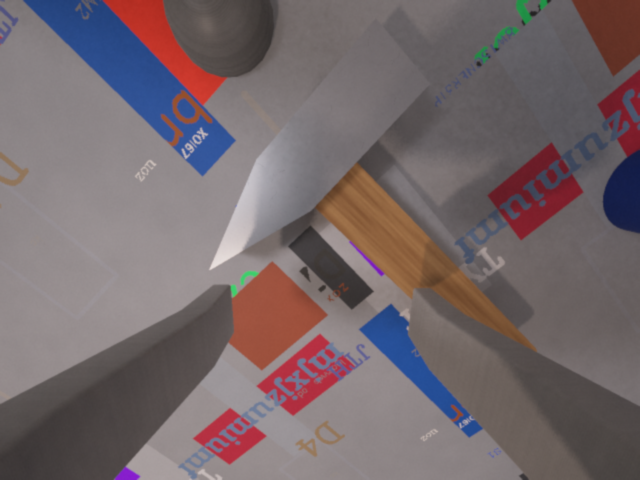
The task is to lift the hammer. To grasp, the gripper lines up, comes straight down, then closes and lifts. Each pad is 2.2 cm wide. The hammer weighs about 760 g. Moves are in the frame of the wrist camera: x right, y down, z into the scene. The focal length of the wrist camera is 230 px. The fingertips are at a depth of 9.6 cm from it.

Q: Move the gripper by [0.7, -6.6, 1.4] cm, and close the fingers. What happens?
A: A finger hits the hammer on the way in.

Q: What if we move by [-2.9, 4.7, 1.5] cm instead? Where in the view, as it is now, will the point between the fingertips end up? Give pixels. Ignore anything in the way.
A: [262, 397]

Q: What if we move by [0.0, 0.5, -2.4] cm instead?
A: [322, 351]

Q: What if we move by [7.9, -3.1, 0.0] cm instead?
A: [512, 237]

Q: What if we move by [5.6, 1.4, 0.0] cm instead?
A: [456, 345]
